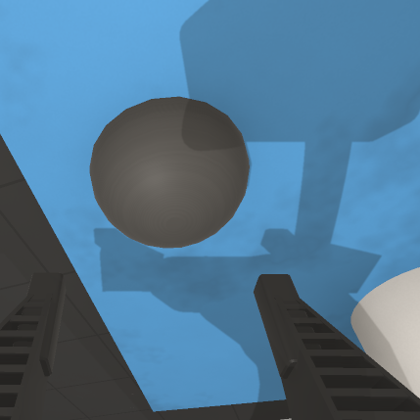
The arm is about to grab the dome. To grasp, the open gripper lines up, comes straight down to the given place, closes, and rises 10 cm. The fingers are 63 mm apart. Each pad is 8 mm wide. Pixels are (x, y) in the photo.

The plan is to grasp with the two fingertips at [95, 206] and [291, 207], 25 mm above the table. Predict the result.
It slips out of the fingers as they lift.
